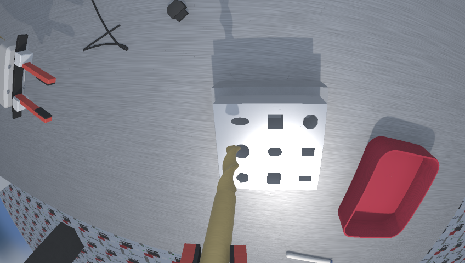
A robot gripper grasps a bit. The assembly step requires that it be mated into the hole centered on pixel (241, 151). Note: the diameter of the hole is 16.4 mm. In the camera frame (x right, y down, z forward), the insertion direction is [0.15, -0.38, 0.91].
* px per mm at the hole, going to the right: 1.0
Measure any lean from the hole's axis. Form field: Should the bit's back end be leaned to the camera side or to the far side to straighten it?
The back end should be leaned 3.3° to the far side.
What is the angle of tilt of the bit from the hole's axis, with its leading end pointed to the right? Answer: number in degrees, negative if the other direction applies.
-4.0
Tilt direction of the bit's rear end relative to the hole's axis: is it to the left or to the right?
right
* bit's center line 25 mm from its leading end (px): [231, 161]
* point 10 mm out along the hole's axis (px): [240, 156]
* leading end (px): [233, 148]
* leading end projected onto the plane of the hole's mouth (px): [238, 135]
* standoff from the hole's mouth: 29.1 mm
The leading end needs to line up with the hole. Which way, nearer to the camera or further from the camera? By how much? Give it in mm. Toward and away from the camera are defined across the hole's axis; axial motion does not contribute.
16.7 mm further
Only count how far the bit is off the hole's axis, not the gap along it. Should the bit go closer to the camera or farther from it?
Farther
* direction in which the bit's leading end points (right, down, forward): [0.07, -0.35, 0.94]
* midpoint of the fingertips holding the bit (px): [215, 252]
